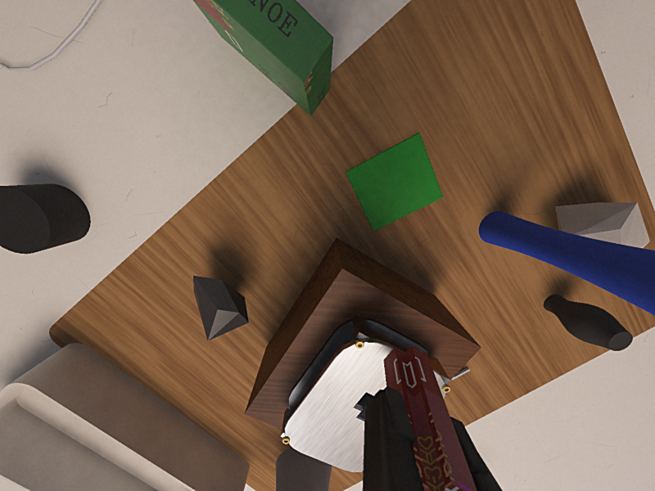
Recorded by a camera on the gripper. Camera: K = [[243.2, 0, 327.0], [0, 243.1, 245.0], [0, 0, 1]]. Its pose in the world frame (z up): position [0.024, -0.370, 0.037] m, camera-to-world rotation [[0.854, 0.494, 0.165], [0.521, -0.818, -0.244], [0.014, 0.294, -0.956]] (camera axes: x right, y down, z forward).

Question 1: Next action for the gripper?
Tilt the grasped cross-shaped peg's tail end 7.9 deg right and 3.0 deg away from the camera, pivoting on its leading end. Move the grasped cross-shaped peg 19.0 mm left and 32.1 mm away from the camera. Then slide it straight in.
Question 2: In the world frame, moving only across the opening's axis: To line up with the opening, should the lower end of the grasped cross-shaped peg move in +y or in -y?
-y
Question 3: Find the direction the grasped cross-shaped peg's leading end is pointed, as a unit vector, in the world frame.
[0.13, 0.07, -0.99]
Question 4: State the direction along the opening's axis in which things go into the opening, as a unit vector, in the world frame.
[0.00, 0.00, -1.00]
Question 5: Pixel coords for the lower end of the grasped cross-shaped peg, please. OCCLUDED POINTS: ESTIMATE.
(406, 364)
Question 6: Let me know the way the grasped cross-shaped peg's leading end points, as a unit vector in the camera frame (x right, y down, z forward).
[0.13, -0.28, 0.95]
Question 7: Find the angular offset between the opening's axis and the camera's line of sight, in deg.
51.8
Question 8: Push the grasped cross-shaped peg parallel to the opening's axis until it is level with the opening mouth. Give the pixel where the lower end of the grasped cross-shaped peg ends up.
(399, 348)
